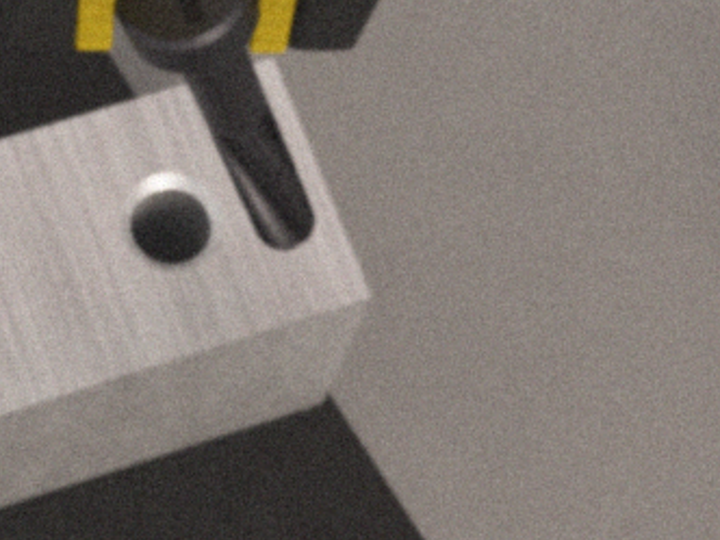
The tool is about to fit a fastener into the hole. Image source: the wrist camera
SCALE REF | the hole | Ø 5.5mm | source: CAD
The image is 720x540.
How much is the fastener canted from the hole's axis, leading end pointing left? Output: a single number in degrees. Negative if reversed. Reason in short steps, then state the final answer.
Leading end at (285,223)
30 mm back along its center line: (191,9)
If it were straight, that would be at (358,18)
The difference has a component of 162.1 px left
At about 18.61 px/mm, that's 162.1 / 18.61 = 8.7 mm
Its tail end leans asin(8.7 / 30) = 17° that way, so its leading end points right
Answer: -17
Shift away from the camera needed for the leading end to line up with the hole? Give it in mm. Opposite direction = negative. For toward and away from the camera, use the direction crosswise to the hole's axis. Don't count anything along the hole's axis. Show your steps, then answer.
Leading end at (285,223), hole at (171,222)
Gap along the axis ≈ 6.5 mm
Pushed straight in, it lands at (273,259)
Its miss has a component of 7.1 px towards the camera
Scale that way ≈ 13.89 px/mm
Offset = 7.1 / 13.89 = 0.5 mm
Answer: 0.5
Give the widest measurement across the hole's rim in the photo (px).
82 px
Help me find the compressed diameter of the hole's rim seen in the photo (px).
75 px
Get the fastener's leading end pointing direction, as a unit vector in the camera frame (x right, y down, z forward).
[0.26, 0.39, 0.89]
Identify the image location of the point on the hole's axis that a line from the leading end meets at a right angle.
(180,185)
